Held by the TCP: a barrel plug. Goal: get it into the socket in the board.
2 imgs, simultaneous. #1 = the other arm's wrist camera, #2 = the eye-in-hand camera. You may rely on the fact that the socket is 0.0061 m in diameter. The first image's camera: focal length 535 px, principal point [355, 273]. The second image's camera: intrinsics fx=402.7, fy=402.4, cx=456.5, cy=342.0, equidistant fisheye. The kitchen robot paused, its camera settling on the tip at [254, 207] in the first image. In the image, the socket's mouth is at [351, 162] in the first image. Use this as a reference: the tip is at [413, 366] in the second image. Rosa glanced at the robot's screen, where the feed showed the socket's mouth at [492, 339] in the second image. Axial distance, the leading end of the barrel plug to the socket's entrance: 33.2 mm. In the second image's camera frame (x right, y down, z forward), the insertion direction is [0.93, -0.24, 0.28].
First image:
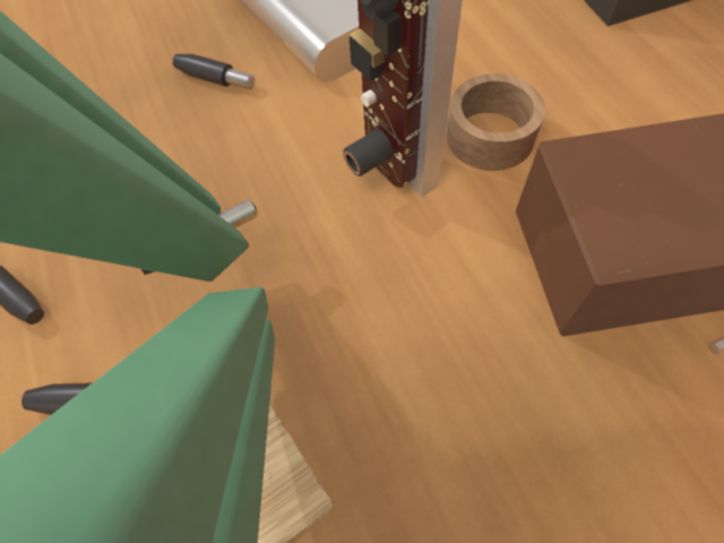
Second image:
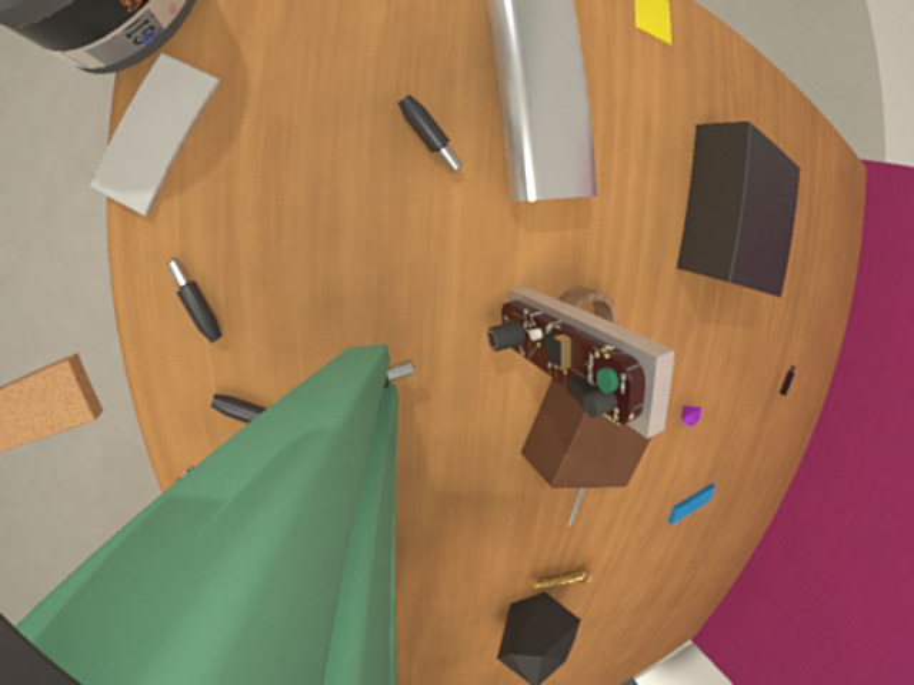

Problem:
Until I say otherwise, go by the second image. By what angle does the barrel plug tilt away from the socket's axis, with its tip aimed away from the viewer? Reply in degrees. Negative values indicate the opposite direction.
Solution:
6

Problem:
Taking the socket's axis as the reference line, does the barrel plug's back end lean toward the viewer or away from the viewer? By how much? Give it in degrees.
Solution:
toward, 6°

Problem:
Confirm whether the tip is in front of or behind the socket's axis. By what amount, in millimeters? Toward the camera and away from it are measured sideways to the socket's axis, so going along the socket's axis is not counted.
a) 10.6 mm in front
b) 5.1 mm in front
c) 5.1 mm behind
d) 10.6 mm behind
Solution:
b

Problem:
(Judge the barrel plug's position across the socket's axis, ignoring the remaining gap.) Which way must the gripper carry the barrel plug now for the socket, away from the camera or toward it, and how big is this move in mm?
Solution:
Away from the camera, 5.1 mm.

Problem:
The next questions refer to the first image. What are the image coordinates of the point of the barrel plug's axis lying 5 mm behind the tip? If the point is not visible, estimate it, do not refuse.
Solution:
[238, 215]

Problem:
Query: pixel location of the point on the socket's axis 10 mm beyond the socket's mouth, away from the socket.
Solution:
[324, 179]

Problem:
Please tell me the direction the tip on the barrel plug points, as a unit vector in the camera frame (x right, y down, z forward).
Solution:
[0.81, -0.48, 0.34]

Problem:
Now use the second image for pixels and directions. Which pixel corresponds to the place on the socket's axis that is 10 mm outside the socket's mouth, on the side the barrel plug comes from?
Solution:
[468, 346]

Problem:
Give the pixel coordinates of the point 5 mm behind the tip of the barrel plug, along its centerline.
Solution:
[399, 370]

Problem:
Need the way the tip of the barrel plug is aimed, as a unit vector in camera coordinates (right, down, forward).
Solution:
[0.89, -0.27, 0.37]

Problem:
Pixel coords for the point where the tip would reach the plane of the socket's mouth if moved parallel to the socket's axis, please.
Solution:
[498, 343]

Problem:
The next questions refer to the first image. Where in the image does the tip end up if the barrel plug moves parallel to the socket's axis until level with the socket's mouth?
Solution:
[350, 150]

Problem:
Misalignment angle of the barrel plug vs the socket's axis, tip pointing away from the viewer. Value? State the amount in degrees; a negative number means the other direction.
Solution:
5

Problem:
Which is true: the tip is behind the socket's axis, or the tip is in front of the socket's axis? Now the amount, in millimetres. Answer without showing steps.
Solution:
in front, 4.3 mm
